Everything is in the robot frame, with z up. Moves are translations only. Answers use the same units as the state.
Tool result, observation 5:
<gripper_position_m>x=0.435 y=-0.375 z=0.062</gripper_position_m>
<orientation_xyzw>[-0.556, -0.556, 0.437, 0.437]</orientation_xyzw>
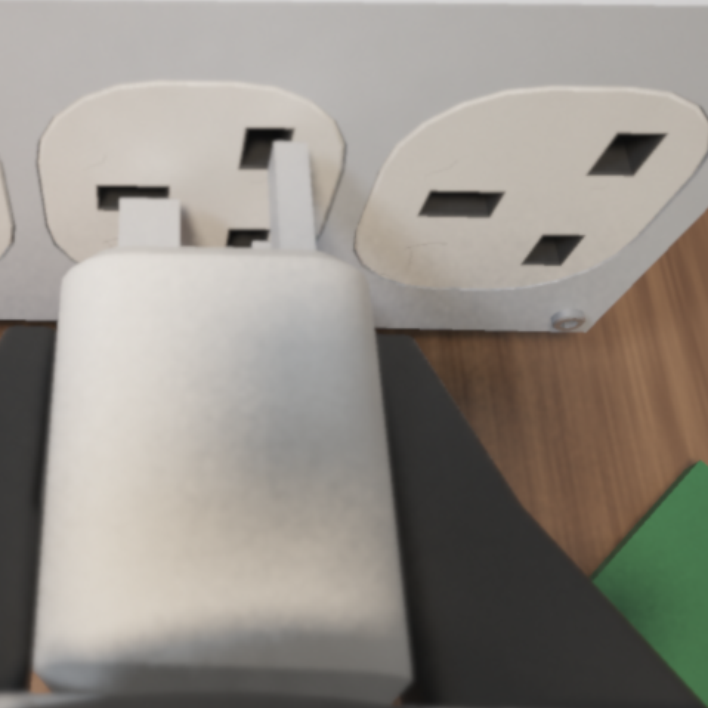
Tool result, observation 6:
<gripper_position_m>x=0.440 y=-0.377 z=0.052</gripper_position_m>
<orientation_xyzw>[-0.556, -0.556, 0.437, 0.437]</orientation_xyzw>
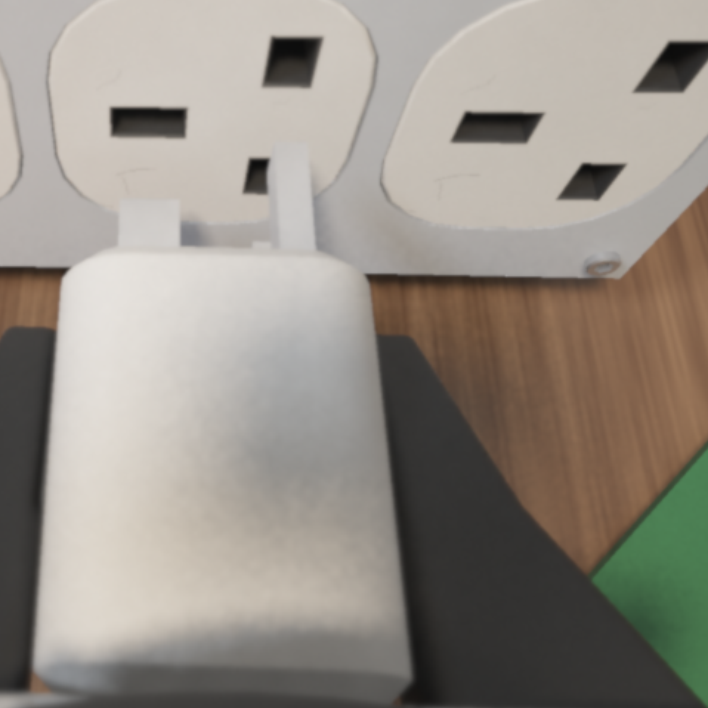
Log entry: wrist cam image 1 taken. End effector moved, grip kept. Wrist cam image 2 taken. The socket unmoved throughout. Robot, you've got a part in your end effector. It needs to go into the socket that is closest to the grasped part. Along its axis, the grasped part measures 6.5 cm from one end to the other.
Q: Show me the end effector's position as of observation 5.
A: x=0.435 y=-0.375 z=0.062
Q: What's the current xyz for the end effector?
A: x=0.440 y=-0.377 z=0.052
